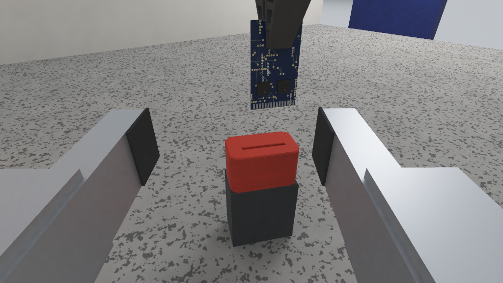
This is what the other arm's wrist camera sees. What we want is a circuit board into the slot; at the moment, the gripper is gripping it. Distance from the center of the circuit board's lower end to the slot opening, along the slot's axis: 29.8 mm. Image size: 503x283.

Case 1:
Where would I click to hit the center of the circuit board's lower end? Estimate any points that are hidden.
(273, 107)
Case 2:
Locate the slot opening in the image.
(263, 146)
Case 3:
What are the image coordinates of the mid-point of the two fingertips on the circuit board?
(276, 45)
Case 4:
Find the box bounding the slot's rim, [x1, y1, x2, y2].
[242, 142, 285, 149]
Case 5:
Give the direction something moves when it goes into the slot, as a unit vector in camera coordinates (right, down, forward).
[-0.01, 0.85, 0.52]
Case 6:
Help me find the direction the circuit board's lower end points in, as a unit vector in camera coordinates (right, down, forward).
[0.00, 0.86, 0.52]
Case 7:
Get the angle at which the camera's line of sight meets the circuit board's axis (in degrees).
66.4°
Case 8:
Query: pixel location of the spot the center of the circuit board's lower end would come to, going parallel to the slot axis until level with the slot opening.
(270, 144)
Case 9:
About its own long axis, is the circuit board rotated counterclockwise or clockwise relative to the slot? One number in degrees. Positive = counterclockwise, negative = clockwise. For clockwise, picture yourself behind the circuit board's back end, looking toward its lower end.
1.9
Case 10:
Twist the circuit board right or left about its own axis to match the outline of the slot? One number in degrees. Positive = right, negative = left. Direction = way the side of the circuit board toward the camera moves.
-1.9
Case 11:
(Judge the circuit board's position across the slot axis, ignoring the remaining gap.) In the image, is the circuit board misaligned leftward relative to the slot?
No
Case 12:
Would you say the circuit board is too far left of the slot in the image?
No
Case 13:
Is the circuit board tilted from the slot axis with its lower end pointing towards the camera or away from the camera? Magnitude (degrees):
towards, 0.4°
